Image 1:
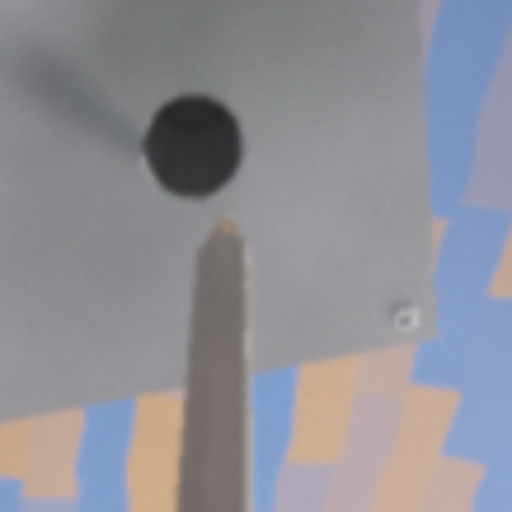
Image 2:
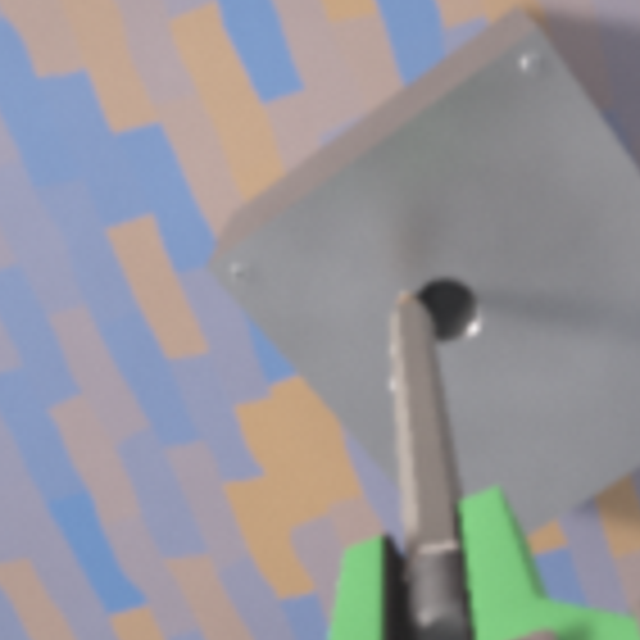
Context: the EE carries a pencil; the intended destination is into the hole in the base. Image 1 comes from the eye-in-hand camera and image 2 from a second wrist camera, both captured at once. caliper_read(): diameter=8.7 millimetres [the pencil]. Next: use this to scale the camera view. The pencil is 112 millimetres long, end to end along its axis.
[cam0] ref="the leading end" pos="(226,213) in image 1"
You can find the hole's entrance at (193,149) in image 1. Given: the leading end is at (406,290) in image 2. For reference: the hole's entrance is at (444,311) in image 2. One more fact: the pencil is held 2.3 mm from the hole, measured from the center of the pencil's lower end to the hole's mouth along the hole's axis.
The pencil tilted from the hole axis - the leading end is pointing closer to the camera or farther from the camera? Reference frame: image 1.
Closer
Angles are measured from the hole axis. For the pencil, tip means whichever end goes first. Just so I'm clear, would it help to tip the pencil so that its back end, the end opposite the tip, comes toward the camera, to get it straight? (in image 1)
Yes
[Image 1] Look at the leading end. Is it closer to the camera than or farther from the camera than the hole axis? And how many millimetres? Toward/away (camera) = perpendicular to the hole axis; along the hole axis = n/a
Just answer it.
Farther, 9.4 mm
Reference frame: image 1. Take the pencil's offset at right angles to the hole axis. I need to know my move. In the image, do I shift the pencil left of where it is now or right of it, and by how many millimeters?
Left of it, 4.7 mm
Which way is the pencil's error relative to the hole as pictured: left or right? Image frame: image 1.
Right
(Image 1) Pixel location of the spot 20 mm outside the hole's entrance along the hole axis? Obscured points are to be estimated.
(193,195)
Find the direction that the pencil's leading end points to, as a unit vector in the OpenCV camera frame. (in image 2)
[-0.05, -0.25, 0.97]
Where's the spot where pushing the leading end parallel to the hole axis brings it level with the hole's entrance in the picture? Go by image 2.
(406,286)
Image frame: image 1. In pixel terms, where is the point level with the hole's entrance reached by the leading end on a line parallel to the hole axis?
(225,208)
